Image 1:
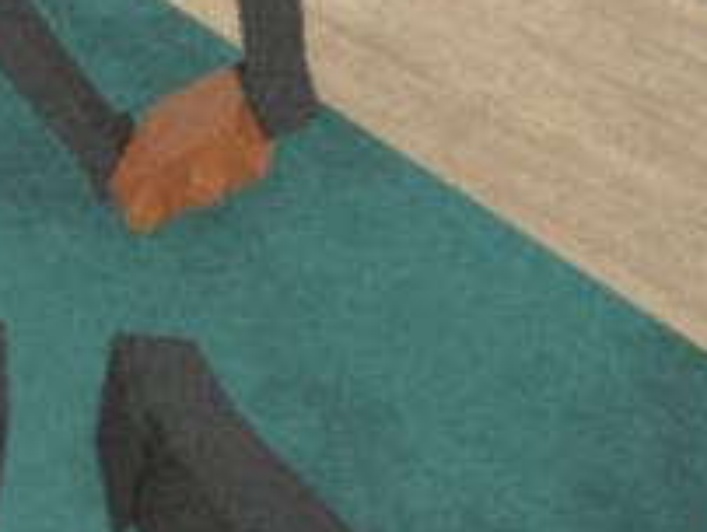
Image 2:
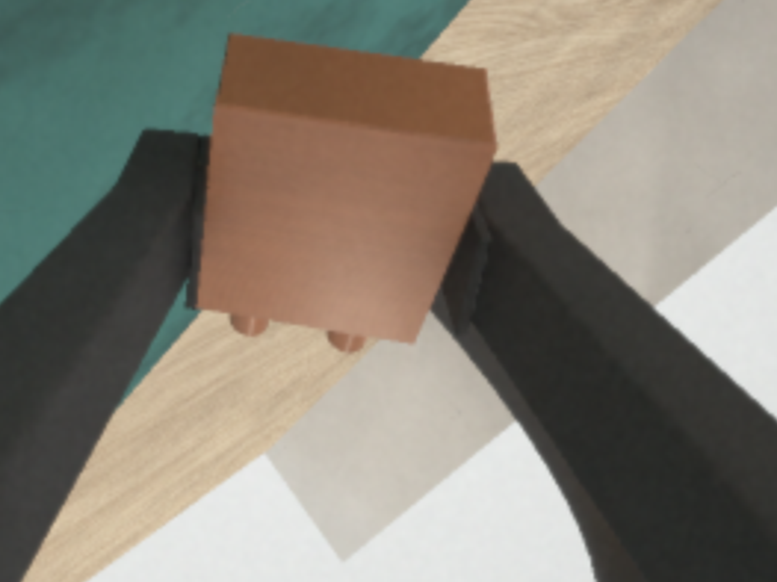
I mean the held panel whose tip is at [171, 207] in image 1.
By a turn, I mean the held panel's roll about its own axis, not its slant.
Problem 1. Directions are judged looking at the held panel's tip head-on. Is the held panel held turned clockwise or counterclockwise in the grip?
Counterclockwise
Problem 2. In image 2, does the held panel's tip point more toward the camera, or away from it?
Away
